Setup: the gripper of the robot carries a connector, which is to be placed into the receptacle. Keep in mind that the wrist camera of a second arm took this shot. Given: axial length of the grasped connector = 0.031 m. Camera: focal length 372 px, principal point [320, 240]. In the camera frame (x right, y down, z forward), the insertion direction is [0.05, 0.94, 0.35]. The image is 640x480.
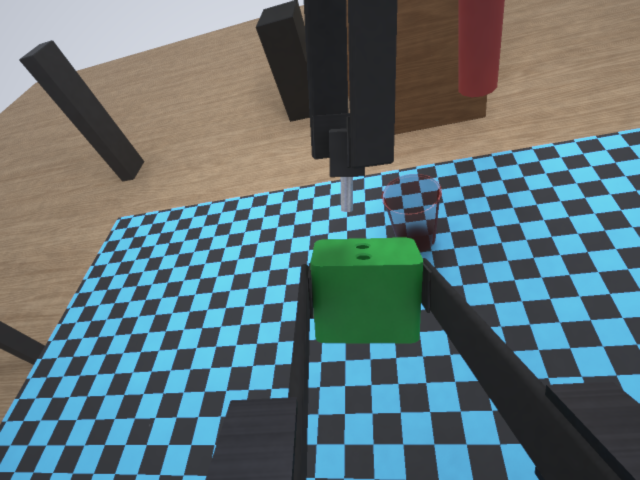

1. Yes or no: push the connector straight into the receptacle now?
No. Turn the connector 2 degrees clockwise, as seen from its back end. Move the connector 6.6 mm right. Then guide it straight in.
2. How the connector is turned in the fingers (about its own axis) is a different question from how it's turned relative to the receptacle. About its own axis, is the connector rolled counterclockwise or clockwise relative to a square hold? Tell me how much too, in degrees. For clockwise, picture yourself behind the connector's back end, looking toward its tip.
29 degrees clockwise
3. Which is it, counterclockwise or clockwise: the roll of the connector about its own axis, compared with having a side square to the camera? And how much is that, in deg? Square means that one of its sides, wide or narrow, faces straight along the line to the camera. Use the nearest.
2 degrees counterclockwise
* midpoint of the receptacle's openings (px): [363, 250]
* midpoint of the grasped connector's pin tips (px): [346, 206]
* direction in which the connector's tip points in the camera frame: [0.03, 0.95, 0.32]
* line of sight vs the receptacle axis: 68 degrees
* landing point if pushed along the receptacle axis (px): [347, 251]
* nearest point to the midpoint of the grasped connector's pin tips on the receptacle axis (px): [362, 206]
